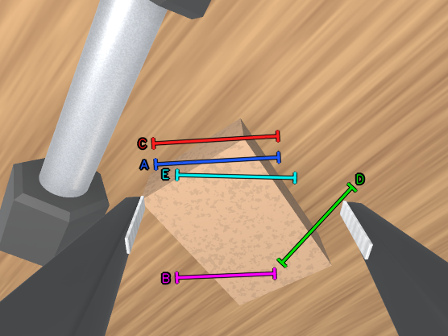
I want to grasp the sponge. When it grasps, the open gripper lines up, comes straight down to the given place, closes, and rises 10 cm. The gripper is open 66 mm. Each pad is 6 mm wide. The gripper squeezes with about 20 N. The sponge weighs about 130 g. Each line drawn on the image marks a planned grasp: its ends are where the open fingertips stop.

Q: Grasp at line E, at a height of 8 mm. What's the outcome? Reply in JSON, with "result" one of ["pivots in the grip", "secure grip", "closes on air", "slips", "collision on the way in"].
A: {"result": "collision on the way in"}
